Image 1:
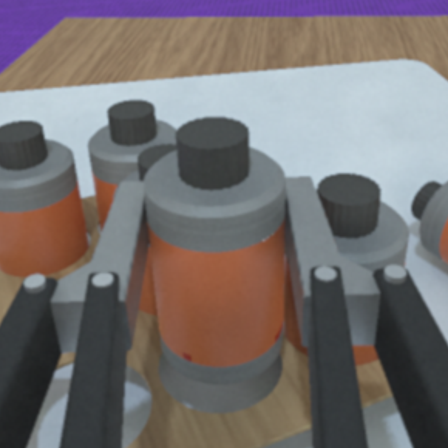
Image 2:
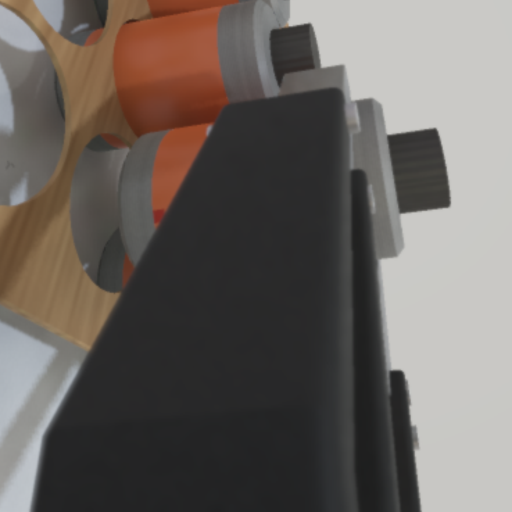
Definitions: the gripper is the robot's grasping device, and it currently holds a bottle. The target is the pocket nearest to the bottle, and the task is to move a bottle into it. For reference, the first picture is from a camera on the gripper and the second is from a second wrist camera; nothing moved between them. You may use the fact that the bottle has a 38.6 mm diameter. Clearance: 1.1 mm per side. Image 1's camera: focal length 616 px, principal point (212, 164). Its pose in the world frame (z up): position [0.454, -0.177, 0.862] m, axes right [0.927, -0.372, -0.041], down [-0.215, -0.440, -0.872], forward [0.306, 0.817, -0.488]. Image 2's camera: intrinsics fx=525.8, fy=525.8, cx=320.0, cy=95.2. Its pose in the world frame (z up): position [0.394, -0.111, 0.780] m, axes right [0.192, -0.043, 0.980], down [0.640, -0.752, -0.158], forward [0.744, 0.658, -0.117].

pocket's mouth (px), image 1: (220, 361)
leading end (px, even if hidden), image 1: (221, 340)
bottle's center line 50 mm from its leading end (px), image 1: (215, 210)
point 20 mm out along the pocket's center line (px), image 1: (218, 315)
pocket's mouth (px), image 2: (117, 209)
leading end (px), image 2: (152, 208)
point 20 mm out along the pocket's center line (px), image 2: (190, 199)
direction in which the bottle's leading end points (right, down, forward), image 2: [-0.98, 0.16, 0.12]
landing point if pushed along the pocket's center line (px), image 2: (118, 213)
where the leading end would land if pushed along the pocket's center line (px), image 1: (222, 361)
